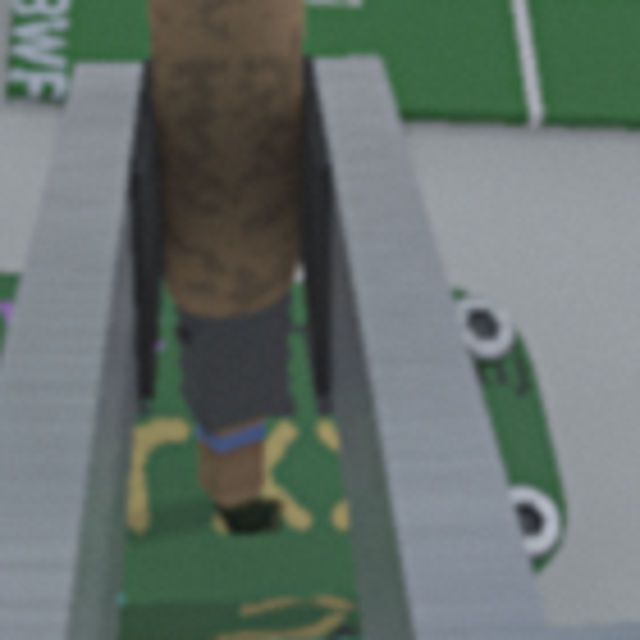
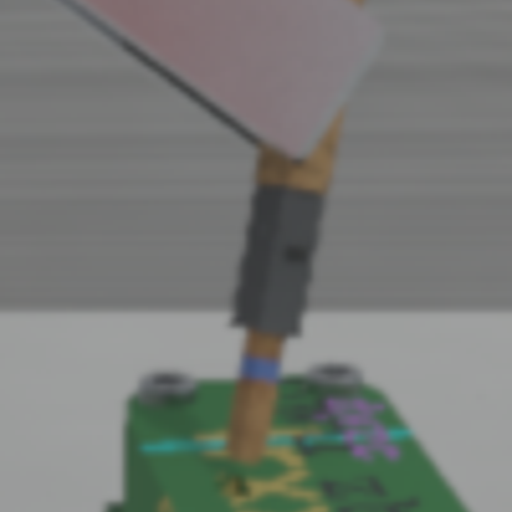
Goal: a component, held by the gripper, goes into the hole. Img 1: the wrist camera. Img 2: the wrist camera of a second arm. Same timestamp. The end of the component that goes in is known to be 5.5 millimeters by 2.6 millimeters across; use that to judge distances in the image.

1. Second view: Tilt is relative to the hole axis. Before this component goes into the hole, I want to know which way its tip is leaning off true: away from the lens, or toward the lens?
Toward the lens
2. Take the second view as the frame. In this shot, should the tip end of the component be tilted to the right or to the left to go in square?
It should be tilted to the right.
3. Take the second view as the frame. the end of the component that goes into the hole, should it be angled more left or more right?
right
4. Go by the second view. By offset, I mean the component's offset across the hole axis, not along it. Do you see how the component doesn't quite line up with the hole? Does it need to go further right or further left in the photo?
It needs to go further left.
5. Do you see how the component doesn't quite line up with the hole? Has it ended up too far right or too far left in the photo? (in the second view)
It's ended up too far right.
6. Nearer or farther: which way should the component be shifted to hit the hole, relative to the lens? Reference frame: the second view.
Nearer
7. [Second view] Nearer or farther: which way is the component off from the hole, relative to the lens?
Farther
